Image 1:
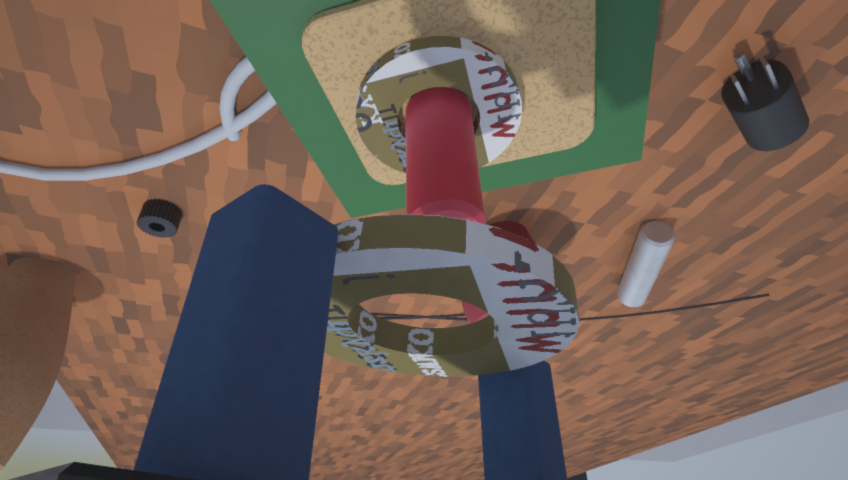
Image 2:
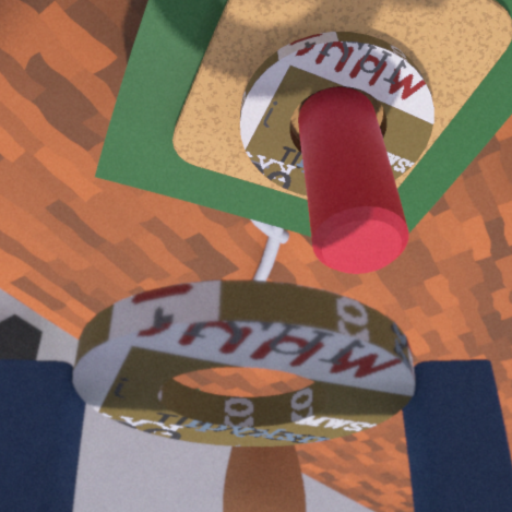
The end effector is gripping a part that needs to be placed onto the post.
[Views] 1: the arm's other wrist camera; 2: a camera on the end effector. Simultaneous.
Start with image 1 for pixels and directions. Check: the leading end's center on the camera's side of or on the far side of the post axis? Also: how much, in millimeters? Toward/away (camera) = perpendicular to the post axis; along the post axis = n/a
camera's side, 28 mm

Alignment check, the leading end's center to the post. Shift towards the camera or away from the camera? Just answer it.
away

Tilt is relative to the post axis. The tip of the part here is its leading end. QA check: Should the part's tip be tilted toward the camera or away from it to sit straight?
The tip should be tilted 2° away from the camera.

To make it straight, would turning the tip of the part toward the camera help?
No
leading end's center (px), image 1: (425,298)
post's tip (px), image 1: (446,230)
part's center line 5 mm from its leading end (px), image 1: (423,323)
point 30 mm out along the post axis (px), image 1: (453,330)
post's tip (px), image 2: (362,248)
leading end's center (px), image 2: (244,367)
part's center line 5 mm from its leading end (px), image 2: (243,395)
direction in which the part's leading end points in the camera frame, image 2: [0.03, -0.86, 0.50]
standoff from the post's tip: 36 mm
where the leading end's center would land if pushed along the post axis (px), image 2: (244,210)
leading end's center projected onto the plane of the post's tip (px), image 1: (420,159)

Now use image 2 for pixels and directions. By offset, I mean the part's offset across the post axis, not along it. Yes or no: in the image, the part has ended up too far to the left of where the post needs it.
Yes
